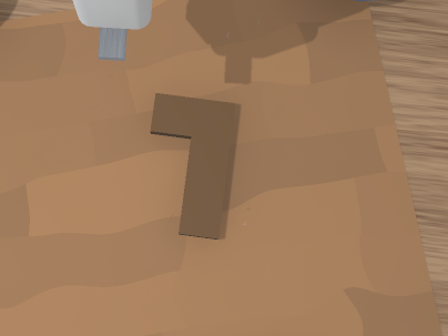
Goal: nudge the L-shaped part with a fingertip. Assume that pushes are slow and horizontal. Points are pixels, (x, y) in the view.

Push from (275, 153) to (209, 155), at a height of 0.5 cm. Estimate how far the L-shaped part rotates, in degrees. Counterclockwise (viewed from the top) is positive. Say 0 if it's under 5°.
0
